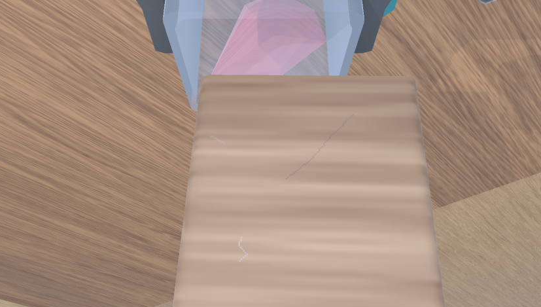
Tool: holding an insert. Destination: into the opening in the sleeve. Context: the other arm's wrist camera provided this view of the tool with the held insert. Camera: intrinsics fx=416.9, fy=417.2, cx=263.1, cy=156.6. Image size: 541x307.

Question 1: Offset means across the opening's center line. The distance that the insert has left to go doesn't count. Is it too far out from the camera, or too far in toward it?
Too far in toward the camera, 19.5 mm.
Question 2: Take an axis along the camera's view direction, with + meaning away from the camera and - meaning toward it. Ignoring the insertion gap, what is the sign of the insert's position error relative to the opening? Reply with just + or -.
-
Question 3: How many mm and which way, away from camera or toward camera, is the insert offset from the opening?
19.5 mm toward the camera.
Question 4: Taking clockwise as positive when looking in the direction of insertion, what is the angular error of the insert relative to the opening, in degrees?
-3°
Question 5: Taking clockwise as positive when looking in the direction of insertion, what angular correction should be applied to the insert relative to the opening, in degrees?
3°
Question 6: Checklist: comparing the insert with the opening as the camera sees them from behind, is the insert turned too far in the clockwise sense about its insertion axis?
No
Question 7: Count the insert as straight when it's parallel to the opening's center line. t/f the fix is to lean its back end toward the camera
false
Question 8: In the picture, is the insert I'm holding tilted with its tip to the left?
No
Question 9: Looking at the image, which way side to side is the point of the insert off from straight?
Right
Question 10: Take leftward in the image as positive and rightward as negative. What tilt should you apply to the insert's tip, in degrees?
2°
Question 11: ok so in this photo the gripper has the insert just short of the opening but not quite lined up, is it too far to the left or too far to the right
too far to the right
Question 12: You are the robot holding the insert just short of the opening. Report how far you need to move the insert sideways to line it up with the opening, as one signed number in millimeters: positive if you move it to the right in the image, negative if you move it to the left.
-9.9 mm
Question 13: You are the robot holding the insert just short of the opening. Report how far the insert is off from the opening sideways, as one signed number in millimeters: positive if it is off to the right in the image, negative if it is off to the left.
+9.9 mm
